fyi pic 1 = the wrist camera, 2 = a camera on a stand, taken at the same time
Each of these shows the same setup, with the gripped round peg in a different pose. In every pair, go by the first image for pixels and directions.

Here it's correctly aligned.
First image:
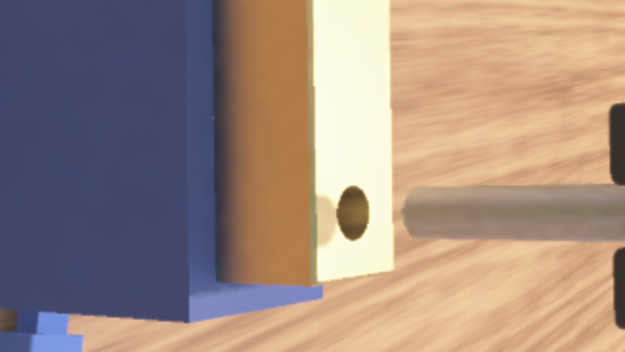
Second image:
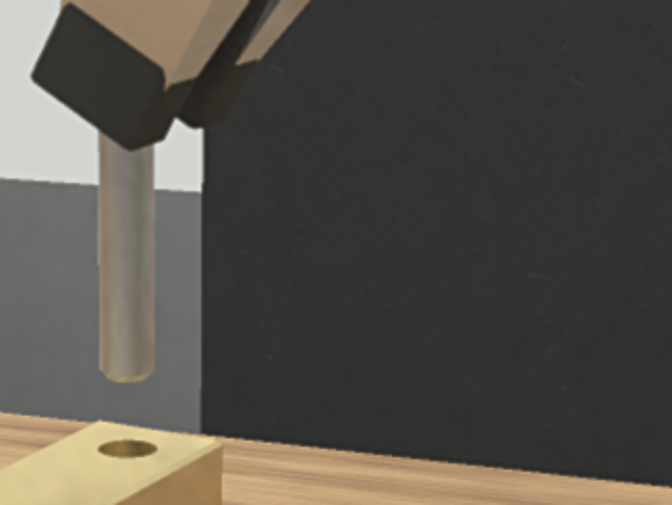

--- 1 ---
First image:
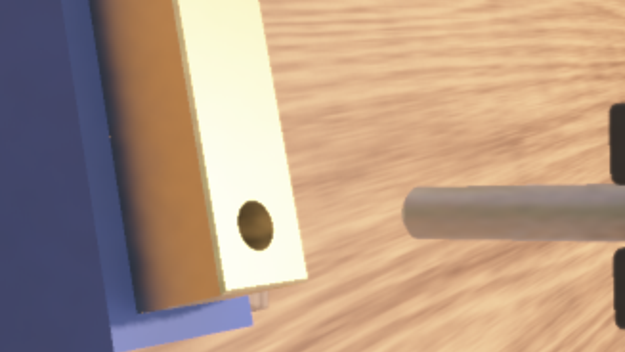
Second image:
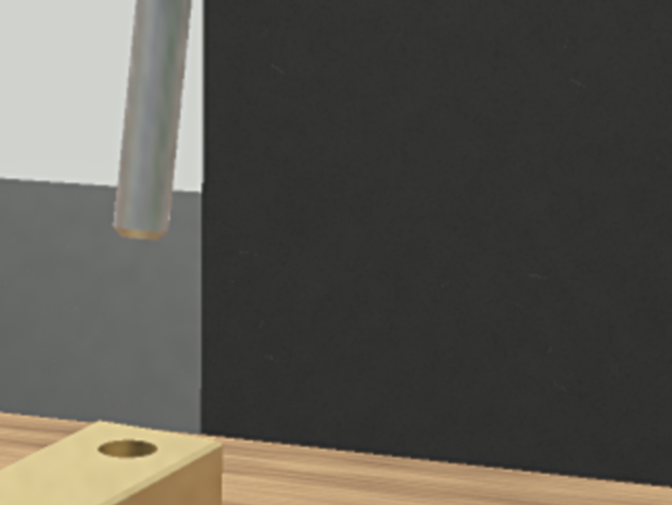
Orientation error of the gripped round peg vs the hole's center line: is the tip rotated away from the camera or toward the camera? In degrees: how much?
away, 1.5 deg
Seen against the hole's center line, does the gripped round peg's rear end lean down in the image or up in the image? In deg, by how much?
down, 11.5 deg
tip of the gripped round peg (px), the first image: x=411, y=212
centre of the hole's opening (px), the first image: x=255, y=225
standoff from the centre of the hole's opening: 29.4 mm

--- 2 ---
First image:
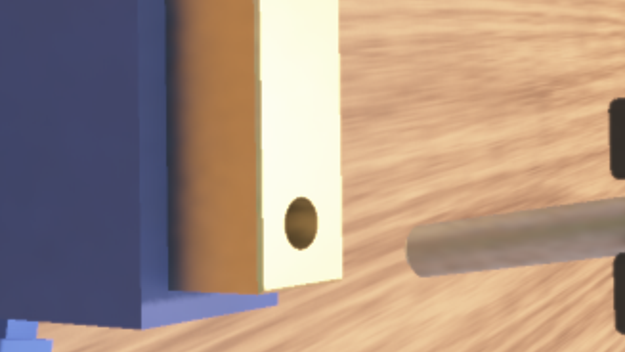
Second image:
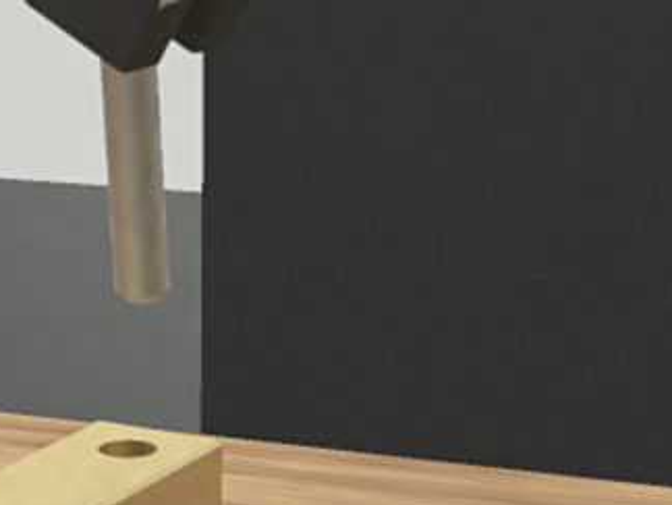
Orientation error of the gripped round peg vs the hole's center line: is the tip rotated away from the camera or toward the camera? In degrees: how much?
away, 1.1 deg
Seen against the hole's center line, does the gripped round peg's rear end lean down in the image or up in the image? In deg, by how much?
up, 7.1 deg
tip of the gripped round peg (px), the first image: x=414, y=252
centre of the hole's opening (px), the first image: x=301, y=223
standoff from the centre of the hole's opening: 21.1 mm

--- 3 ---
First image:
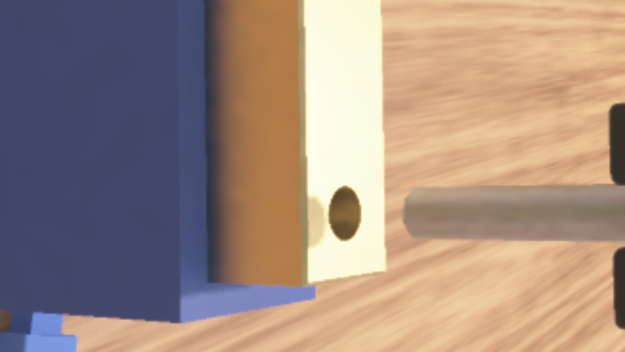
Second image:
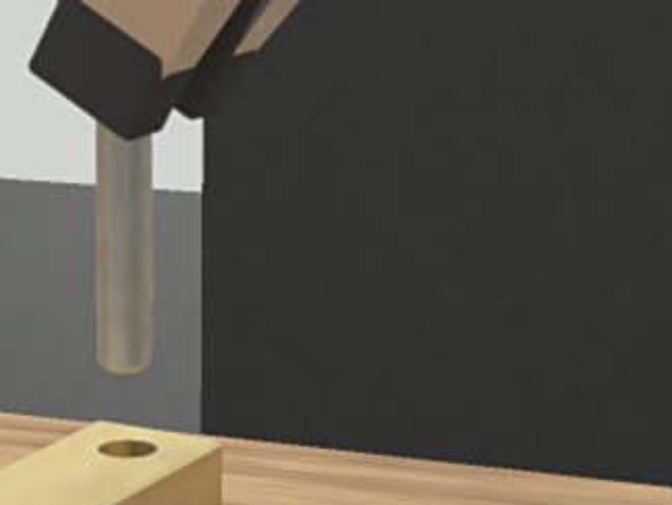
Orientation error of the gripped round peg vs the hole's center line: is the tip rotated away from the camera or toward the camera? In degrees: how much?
away, 0.1 deg
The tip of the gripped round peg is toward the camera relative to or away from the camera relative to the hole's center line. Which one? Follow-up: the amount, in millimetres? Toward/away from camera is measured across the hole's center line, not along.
away, 0.4 mm
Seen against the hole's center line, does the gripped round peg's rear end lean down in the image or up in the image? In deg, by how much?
0.0 deg
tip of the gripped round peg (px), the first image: x=411, y=213
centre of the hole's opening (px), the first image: x=345, y=213
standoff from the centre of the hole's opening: 11.7 mm

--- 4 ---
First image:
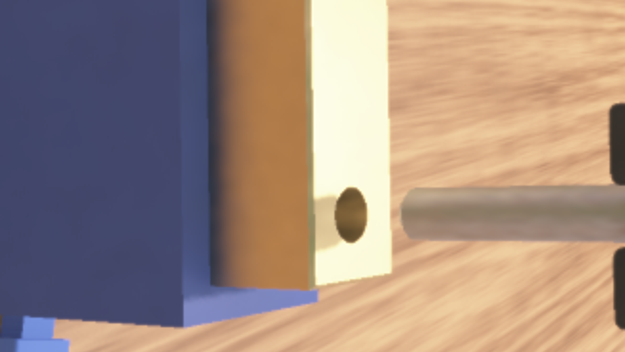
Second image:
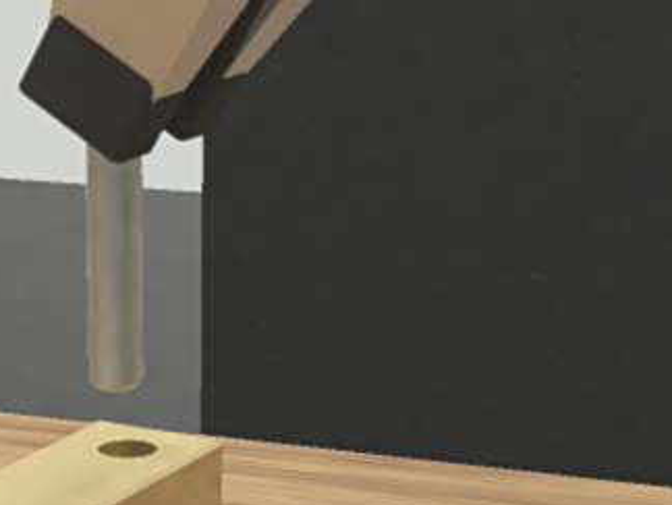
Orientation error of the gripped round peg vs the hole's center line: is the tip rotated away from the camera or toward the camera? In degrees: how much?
toward, 0.1 deg
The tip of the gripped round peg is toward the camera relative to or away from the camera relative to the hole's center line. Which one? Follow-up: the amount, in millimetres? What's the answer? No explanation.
away, 1.8 mm
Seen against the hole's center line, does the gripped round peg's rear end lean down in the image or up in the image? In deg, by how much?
up, 0.2 deg
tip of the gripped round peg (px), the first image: x=408, y=214
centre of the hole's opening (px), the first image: x=351, y=215
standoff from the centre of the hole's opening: 8.8 mm
